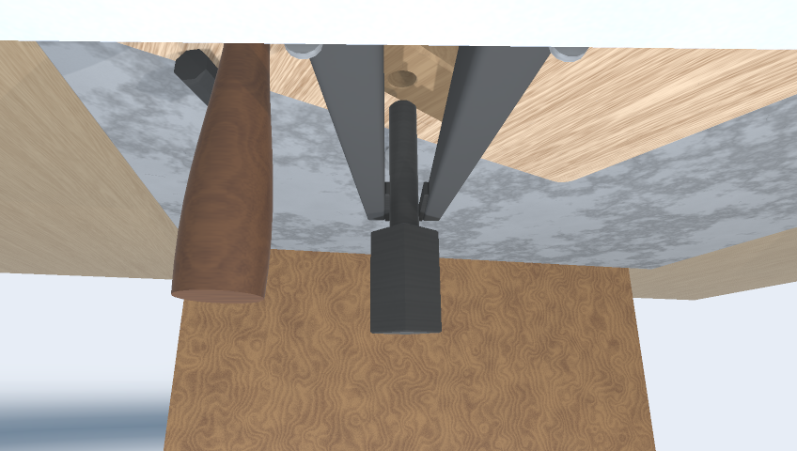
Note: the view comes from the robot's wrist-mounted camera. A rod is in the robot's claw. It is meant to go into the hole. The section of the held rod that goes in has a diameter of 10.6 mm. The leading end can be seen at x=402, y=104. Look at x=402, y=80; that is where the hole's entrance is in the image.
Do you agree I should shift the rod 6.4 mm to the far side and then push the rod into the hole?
No. That move goes the wrong way. Tilt the rod's rear end 2.4° to the near side, pivoting on its leading end. Shift the rod 6.4 mm to the near side. Then push it straight in.
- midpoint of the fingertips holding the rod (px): x=403, y=215
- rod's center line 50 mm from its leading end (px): x=404, y=230
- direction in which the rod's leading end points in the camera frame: [-0.01, -0.97, 0.26]
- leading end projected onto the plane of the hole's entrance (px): x=402, y=89
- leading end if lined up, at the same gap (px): x=402, y=95
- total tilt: 2.4°
